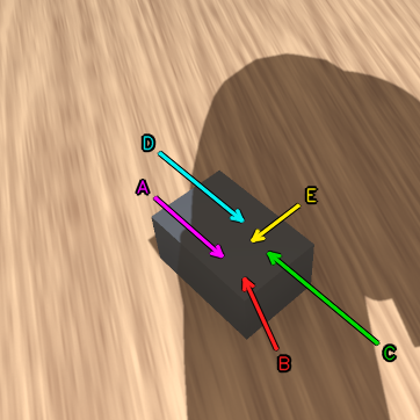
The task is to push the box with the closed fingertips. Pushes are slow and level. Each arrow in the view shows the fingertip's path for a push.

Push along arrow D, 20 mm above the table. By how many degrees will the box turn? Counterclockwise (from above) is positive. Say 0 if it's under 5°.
-22
